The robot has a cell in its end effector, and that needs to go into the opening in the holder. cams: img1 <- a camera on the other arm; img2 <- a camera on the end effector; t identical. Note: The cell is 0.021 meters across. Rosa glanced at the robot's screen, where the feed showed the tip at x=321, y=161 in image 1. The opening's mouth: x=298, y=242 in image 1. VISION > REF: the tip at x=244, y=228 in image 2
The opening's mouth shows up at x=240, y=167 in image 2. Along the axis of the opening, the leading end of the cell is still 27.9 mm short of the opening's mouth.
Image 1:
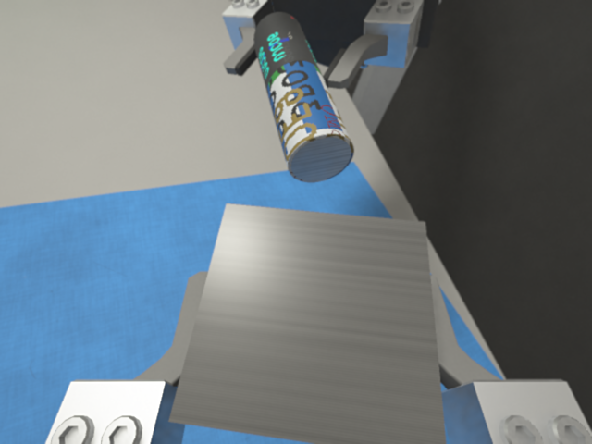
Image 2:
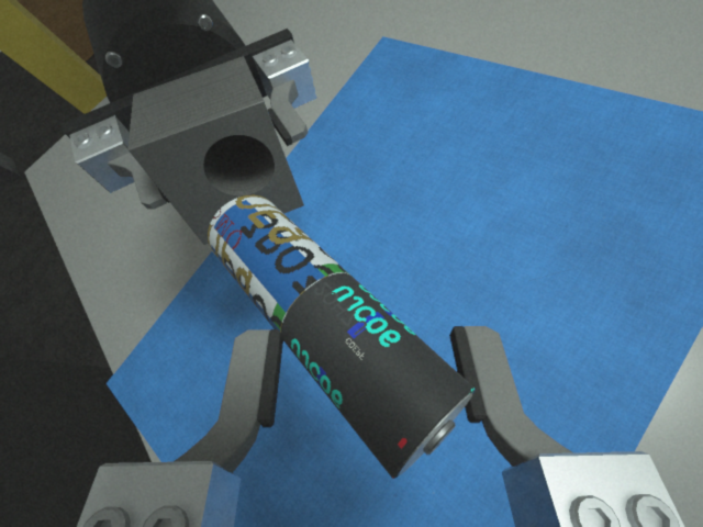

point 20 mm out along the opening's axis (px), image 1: x=306, y=179
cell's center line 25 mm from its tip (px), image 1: x=302, y=108
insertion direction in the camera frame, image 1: [-0.12, 0.88, -0.45]
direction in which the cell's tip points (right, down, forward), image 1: [0.22, 0.84, -0.49]
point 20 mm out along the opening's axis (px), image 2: x=250, y=204
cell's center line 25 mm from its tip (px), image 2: x=293, y=281
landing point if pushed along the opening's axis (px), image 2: x=230, y=173
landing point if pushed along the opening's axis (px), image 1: x=312, y=245
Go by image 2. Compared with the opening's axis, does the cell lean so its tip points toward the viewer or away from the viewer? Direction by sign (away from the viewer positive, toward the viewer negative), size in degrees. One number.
1
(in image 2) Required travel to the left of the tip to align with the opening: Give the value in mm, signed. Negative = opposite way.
-3.5
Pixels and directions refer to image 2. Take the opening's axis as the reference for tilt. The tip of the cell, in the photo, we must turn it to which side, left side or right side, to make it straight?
right
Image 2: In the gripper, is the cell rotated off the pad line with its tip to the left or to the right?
left
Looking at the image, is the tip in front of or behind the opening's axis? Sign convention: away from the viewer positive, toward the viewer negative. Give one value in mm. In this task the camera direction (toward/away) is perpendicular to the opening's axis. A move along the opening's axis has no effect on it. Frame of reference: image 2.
1.7
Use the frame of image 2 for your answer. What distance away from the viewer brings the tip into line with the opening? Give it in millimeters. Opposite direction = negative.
-1.7
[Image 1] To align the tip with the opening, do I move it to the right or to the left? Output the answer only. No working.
left
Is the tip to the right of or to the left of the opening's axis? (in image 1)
right
